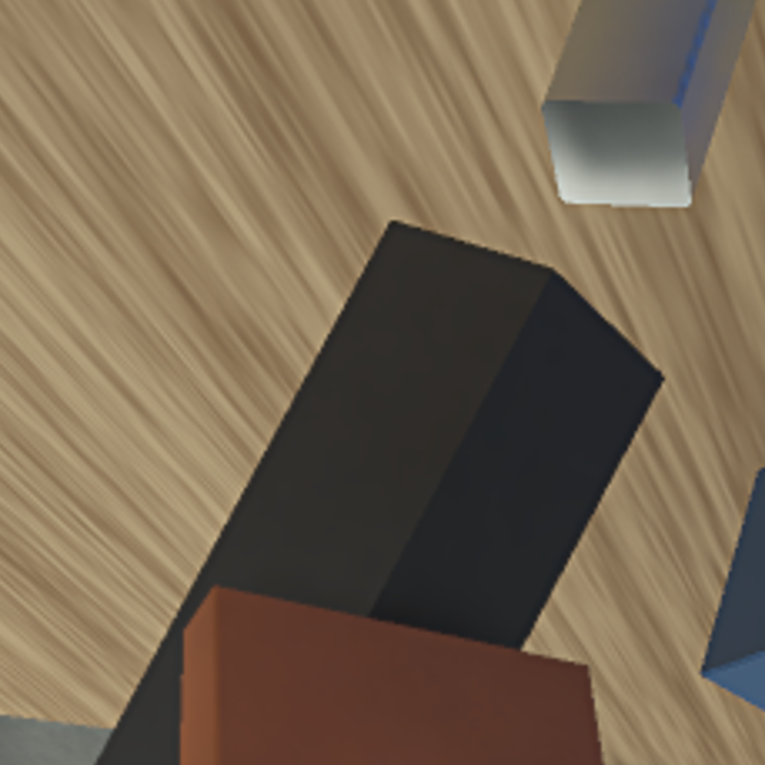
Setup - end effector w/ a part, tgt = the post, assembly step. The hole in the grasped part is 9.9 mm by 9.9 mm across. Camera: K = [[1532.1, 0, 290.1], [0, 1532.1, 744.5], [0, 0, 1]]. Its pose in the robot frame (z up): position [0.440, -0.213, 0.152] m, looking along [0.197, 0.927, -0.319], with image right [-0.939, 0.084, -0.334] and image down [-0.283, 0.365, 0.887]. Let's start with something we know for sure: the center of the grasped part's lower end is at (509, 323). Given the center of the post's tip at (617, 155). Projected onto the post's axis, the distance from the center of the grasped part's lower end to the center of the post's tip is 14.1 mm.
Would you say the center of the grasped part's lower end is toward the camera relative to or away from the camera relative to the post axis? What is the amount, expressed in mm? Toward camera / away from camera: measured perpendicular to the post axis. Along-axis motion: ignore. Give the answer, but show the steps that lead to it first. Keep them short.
Leading end at (509, 323), post at (617, 155)
Gap along the axis ≈ 14.1 mm
Pushed straight on, it lands at (567, 162)
Its miss has a component of 22.5 px away from the camera
Scale that way ≈ 10.4 px/mm
Offset = 22.5 / 10.4 = 2.2 mm
Final answer: away, 2.2 mm

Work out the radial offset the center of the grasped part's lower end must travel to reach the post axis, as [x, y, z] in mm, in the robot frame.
[-3.4, -1.7, 0.0]

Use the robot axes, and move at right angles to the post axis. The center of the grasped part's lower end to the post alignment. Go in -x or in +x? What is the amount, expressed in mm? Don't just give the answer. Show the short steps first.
Move right ≈ 3.1 mm, along [-0.99, 0.15, 0.00]
Move away from the camera ≈ -2.2 mm, along [0.15, 0.99, 0.00]
x: 3.1 × -0.99 + -2.2 × 0.15 = -3.4 mm
Final answer: -x, 3.4 mm

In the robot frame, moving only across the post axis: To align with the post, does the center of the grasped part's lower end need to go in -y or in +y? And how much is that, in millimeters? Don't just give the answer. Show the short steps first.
Move right ≈ 3.1 mm, along [-0.99, 0.15, 0.00]
Move away from the camera ≈ -2.2 mm, along [0.15, 0.99, 0.00]
y: 3.1 × 0.15 + -2.2 × 0.99 = -1.7 mm
Final answer: -y, 1.7 mm

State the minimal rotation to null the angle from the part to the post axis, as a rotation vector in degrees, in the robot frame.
[13, -11, 0]

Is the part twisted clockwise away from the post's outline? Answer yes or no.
Yes

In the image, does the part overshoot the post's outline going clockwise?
Yes.

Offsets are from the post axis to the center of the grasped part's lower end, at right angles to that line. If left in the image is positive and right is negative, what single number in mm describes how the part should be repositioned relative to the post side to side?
-3.1 mm

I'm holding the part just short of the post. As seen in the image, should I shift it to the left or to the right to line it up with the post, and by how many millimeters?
To the right, 3.1 mm

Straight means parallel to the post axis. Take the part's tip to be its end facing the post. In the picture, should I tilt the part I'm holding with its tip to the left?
Yes

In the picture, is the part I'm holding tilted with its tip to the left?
No

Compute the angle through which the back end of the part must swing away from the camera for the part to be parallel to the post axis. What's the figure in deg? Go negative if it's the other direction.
-15

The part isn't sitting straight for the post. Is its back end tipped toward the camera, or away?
Away
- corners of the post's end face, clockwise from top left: (539, 100), (680, 102), (692, 208), (561, 202)
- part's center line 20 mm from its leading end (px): (369, 583)
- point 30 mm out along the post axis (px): (489, 522)
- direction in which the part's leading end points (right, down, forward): [0.47, -0.88, 0.06]
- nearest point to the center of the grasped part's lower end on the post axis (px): (560, 319)
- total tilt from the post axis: 17°
